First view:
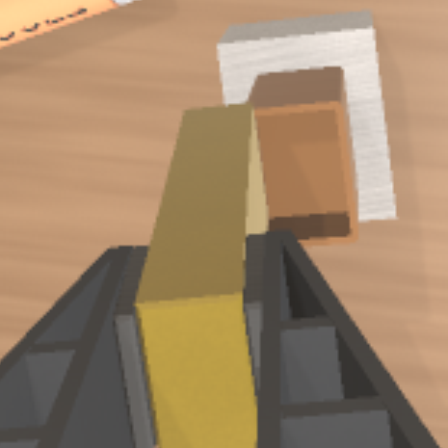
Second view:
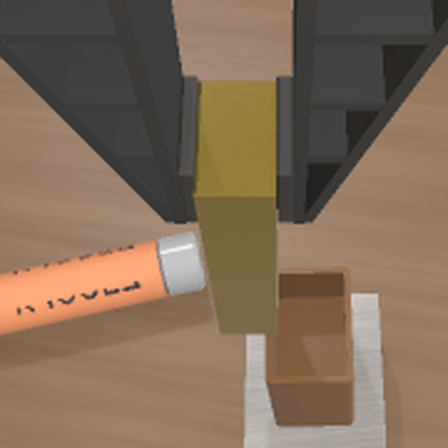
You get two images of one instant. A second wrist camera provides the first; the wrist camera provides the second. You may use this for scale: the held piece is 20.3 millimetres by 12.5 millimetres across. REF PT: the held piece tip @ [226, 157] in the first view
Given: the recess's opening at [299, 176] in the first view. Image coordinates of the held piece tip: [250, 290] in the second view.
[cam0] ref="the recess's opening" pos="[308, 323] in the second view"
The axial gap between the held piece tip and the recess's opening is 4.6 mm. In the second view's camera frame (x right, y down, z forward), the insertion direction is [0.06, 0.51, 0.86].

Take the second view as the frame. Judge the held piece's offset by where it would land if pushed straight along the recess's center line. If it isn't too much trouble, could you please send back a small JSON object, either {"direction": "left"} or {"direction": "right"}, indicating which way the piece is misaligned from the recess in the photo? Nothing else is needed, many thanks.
{"direction": "left"}

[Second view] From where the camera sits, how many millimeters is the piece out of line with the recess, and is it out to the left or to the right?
11.5 mm, to the left

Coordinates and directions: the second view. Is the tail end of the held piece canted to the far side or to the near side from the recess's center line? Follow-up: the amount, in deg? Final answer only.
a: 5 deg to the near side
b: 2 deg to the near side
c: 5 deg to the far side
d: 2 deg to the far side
a

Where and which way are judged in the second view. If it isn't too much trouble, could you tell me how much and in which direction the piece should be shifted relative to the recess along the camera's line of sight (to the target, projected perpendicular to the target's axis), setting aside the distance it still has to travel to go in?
7.9 mm toward the camera

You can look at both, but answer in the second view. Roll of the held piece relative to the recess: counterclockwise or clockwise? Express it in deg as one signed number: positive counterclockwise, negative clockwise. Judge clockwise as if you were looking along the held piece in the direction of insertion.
0
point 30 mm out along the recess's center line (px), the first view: [291, 234]
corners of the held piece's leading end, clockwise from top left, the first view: [188, 111], [250, 104], [263, 204], [202, 210]
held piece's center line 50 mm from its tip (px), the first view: [210, 290]
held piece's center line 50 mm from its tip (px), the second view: [241, 194]
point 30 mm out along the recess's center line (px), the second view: [302, 264]
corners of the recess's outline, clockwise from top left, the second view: [271, 274], [343, 272], [347, 375], [271, 376]
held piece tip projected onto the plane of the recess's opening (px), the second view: [252, 299]
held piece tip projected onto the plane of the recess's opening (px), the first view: [228, 150]
